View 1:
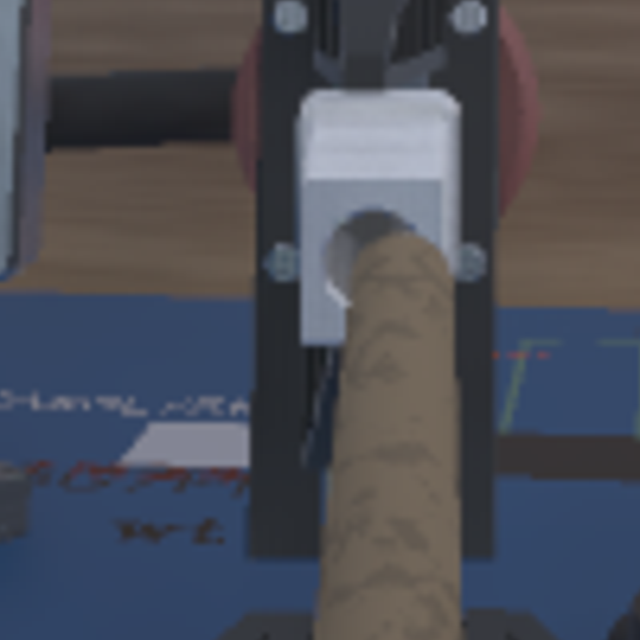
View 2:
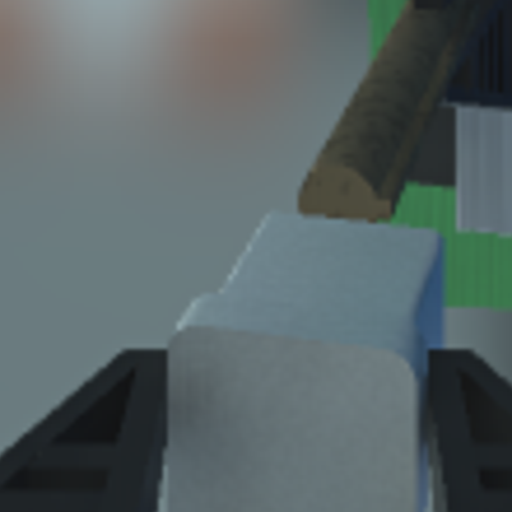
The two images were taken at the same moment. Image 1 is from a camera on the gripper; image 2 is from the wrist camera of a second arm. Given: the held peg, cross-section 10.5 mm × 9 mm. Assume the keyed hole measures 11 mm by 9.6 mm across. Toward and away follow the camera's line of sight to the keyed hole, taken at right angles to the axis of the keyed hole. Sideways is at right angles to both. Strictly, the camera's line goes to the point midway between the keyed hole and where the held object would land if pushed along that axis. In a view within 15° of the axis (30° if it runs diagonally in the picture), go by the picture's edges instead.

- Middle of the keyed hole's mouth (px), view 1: [372, 261]
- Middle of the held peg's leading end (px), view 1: [401, 284]
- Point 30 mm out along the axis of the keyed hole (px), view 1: [362, 393]
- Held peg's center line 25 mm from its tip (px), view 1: [396, 411]
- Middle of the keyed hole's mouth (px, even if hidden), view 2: [354, 295]
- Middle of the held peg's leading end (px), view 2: [337, 205]
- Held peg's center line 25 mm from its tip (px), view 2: [381, 118]
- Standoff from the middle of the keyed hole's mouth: 24.5 mm
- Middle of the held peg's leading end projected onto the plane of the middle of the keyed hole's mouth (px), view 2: [279, 319]
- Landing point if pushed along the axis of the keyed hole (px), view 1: [405, 189]

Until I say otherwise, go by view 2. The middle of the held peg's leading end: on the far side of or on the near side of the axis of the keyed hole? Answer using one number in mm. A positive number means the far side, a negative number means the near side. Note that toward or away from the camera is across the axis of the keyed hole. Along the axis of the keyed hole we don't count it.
+5.8

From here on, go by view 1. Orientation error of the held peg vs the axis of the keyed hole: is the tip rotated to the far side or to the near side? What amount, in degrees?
0.0°

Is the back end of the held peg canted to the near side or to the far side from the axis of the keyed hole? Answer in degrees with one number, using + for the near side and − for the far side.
0.0
